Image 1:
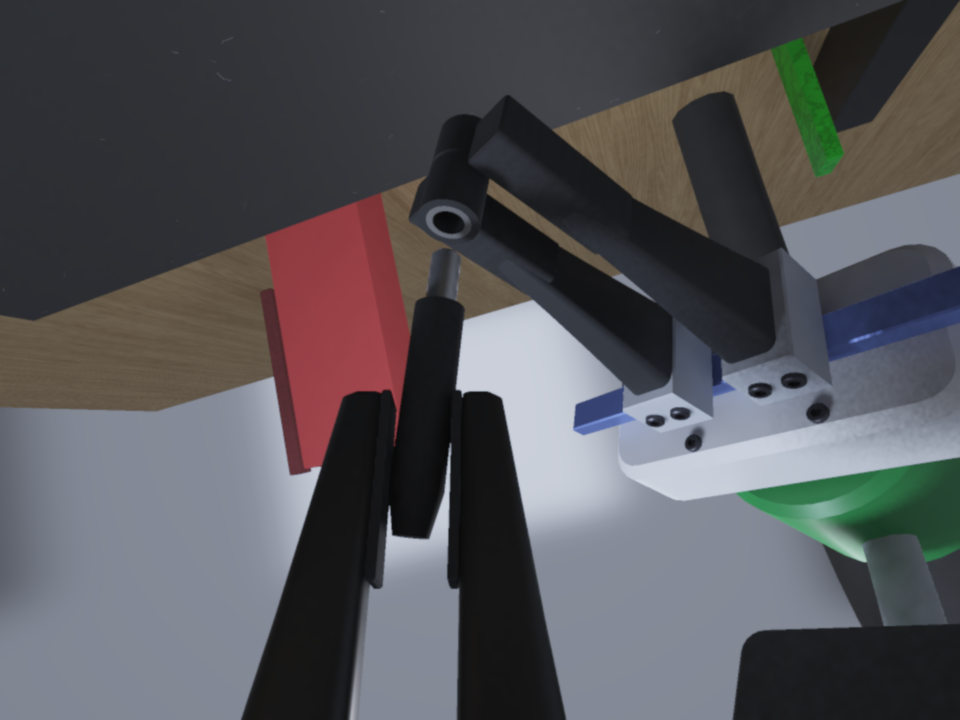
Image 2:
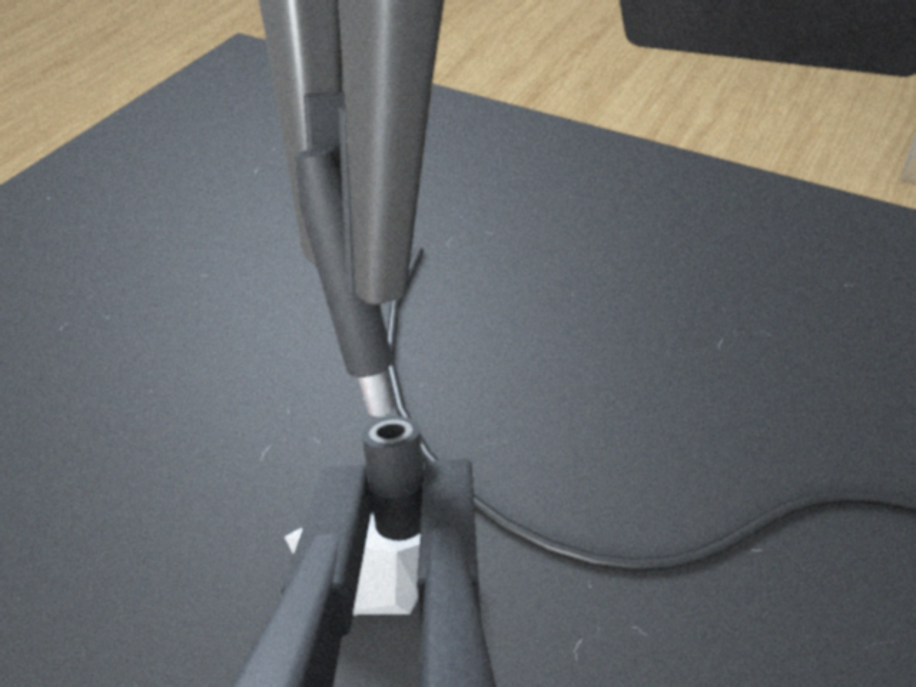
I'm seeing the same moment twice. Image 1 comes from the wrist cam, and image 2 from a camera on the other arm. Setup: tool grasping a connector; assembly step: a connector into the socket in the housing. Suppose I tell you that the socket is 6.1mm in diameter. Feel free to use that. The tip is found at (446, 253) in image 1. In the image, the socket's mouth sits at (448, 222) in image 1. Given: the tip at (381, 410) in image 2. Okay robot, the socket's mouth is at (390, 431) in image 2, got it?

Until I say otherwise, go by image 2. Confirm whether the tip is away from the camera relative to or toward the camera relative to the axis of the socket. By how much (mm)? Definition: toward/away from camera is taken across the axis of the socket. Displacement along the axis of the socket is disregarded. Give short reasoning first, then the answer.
Image 2: tip at (381, 410), socket at (390, 431)
Image 1: tip at (446, 253), socket at (448, 222)
Let g be the gap along the axis, d the offset away from image 2's camera, and s the offset to the right in image 2
s ≈ -1.2 mm
In image 2 it looks 4.3 mm out along the axis: 0.85 g + 0.52 d = 4.3
In image 1 it looks 1.0 mm across the axis (right is positive): -0.96 d + 0.28 s = 1.0
Solving: g = 5.9 mm, d = -1.4 mm
=> toward, 1.4 mm

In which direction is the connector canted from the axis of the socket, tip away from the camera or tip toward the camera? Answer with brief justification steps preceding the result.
If it were straight, the connector would be seen about 61° from end-on
It's seen about 54° from end-on
Its back end leans 61 - 54 = 7° toward the camera, so its tip points away from the camera
=> away

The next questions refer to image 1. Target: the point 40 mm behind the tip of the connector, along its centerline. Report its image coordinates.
(418, 472)

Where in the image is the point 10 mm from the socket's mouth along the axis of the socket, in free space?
(438, 264)

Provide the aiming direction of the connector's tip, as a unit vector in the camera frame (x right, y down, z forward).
[0.09, -0.93, 0.35]

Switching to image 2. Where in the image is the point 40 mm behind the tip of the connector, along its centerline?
(330, 214)

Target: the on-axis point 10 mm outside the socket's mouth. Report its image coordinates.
(385, 387)

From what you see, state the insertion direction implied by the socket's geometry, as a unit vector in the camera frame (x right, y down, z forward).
[0.06, 0.91, 0.40]

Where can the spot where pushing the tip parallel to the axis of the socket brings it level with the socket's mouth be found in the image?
(385, 435)

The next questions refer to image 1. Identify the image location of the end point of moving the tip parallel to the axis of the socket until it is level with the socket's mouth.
(452, 229)

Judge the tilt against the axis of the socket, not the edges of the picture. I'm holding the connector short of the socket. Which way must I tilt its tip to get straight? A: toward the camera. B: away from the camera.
B

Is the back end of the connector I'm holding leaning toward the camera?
No.

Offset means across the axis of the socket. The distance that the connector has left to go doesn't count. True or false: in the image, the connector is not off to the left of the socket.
True

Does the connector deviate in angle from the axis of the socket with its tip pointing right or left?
left
